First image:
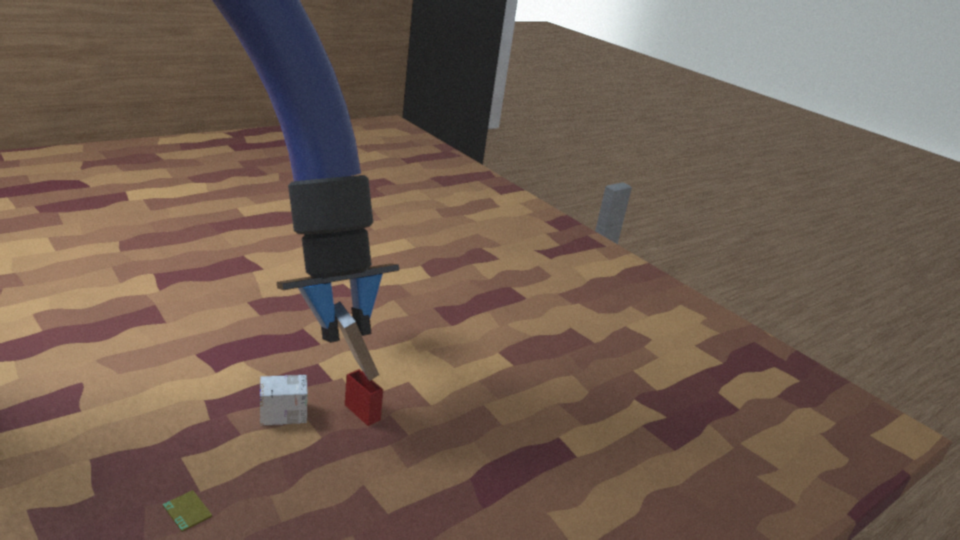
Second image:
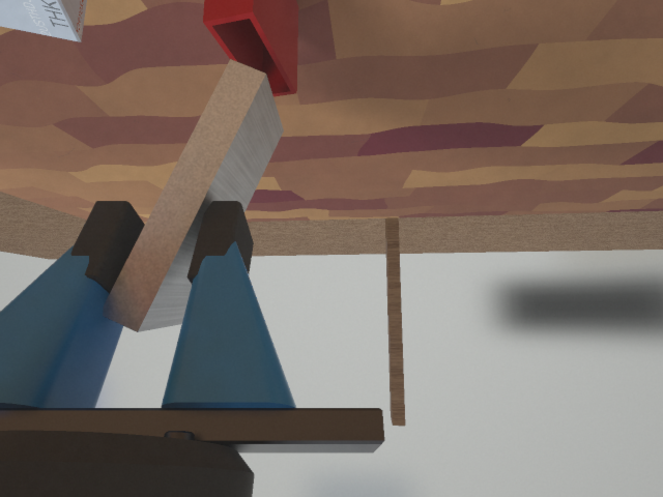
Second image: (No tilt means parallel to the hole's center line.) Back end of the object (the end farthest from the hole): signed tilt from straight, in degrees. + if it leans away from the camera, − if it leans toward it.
8°

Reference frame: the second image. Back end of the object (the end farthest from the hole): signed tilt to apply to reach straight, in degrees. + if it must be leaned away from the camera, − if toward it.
-8°

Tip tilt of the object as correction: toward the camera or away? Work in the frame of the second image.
As correction, the tip should be tilted 8° away from the camera.

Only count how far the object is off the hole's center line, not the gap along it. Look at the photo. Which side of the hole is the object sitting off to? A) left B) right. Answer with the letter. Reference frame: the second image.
B

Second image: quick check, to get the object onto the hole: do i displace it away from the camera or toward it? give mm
away from the camera, 2 mm

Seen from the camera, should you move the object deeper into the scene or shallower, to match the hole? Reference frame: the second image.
Deeper

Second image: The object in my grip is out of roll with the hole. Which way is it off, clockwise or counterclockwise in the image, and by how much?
Clockwise, by 13°.

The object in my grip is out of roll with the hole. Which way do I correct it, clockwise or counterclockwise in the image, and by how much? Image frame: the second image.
Counterclockwise, by 13°.

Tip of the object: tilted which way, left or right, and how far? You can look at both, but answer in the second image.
22° to the right
